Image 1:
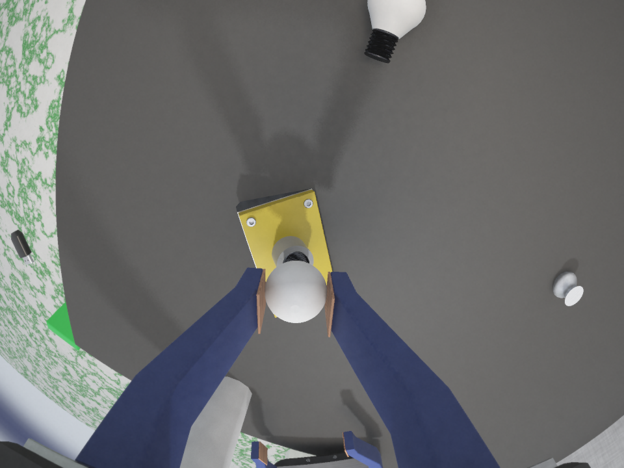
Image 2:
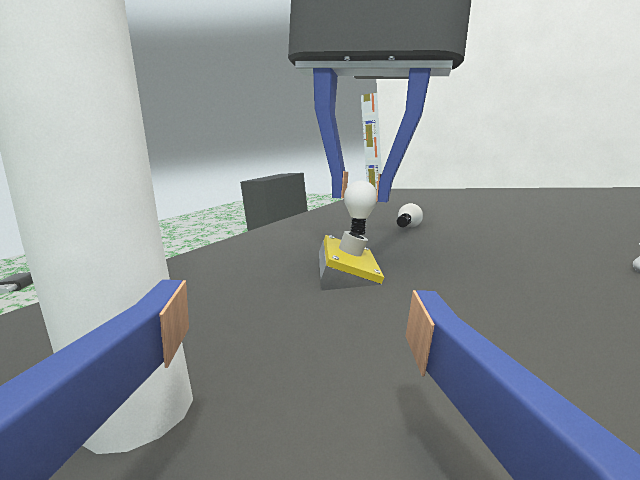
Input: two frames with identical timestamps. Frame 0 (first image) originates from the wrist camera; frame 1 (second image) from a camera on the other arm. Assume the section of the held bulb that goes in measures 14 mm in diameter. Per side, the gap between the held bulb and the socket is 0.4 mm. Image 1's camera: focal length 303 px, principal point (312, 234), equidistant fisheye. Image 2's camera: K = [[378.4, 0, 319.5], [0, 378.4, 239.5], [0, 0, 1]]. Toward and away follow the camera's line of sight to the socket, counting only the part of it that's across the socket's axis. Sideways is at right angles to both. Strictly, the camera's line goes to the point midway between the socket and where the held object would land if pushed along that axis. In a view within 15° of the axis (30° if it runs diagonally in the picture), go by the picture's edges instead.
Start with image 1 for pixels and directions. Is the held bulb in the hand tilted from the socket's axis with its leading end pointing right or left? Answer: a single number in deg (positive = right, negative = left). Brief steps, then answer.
Leading end at (297, 262)
30 mm back along its center line: (295, 290)
If it were straight, that would be at (313, 290)
The difference has a component of 15.3 px left
At about 2.14 px/mm, that's 15.3 / 2.14 = 7.1 mm
Its tail end leans asin(7.1 / 30) = 14° that way, so its leading end points right
=> 14
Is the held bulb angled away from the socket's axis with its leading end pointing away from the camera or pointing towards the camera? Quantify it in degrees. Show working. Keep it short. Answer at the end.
Leading end at (297, 262)
30 mm back along its center line: (295, 290)
If it were straight, that would be at (313, 290)
The difference has a component of 7.3 px towards the camera
At about 1.74 px/mm, that's 7.3 / 1.74 = 4.2 mm
Its tail end leans asin(4.2 / 30) = 8° that way, so its leading end points away from the camera
=> Away, 8 degrees
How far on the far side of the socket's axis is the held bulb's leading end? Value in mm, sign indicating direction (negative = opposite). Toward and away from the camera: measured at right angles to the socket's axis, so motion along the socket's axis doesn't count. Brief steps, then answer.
Image 1: leading end at (297, 262), socket at (295, 263)
Image 2: leading end at (357, 233), socket at (356, 235)
Let g be the gap along the axis, d the offset away from image 1's camera, and s the offset to the right in image 1
s ≈ 1.0 mm
In image 1 it looks 0.1 mm out along the axis: 0.5 g + 0.86 d - 0.01 s = 0.1
In image 2 it looks 2.1 mm out along the axis: 0.98 g - 0.18 d + 0.08 s = 2.1
Solving: g = 1.9 mm, d = -1.0 mm
=> -1.0
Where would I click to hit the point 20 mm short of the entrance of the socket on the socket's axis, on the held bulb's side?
(305, 280)
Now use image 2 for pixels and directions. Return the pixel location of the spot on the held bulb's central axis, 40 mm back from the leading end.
(361, 187)
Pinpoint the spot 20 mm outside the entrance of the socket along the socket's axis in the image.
(364, 214)
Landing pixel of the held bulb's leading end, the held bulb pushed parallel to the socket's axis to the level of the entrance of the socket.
(356, 235)
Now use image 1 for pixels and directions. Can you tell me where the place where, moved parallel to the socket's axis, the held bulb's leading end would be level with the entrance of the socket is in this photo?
(296, 261)
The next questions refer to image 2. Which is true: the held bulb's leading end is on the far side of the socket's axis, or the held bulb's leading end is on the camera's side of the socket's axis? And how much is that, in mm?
Far side, 1.3 mm
